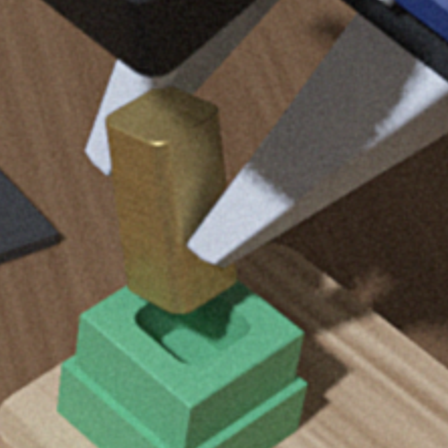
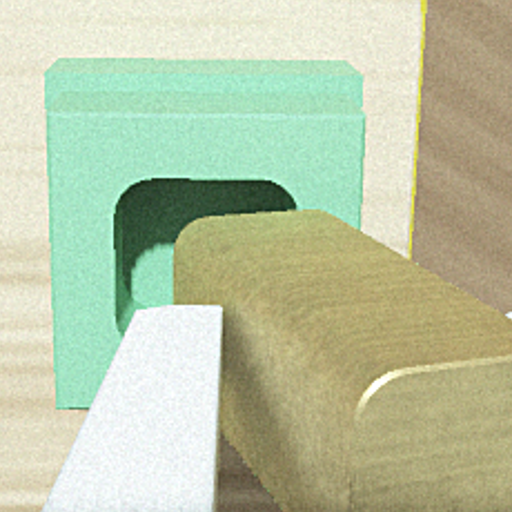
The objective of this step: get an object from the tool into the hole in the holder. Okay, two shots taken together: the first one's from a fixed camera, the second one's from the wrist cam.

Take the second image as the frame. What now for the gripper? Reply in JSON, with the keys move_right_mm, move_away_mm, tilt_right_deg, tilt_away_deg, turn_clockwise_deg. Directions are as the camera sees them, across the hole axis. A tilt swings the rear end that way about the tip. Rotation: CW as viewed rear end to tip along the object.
{"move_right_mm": -4.8, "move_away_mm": -1.8, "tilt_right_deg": -17, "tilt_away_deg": -3, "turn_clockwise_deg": 0}
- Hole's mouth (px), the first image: [192, 322]
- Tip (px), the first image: [182, 283]
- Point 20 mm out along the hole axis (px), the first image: [202, 255]
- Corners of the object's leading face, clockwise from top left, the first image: [120, 287], [182, 249], [244, 278], [181, 318]
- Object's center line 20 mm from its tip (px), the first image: [171, 200]
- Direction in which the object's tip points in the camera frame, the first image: [0.19, 0.82, 0.54]
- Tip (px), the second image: [258, 299]
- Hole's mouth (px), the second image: [206, 268]
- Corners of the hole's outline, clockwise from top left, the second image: [112, 178], [299, 179], [294, 353], [115, 354]
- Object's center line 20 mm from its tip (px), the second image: [343, 373]
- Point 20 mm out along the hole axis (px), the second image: [209, 334]
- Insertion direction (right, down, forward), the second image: [-0.04, -0.29, 0.96]
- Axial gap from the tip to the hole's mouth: 7 mm
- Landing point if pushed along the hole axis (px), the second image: [254, 278]
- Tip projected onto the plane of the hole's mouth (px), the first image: [178, 305]
